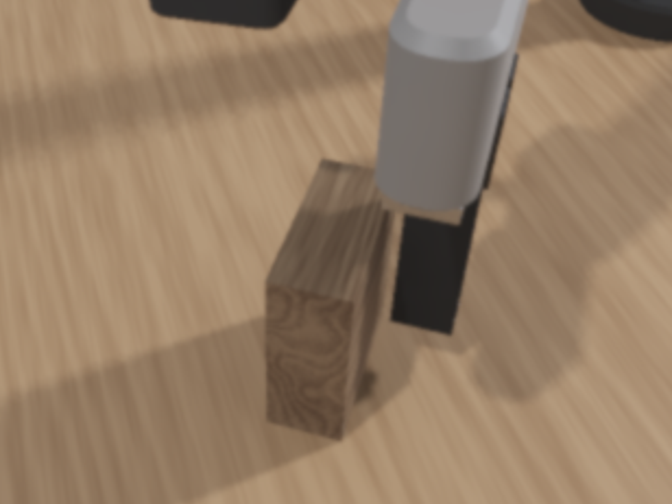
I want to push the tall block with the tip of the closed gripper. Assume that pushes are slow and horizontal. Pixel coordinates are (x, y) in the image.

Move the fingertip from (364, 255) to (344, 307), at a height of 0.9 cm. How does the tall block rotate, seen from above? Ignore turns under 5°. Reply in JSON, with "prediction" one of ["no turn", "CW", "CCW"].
{"prediction": "no turn"}
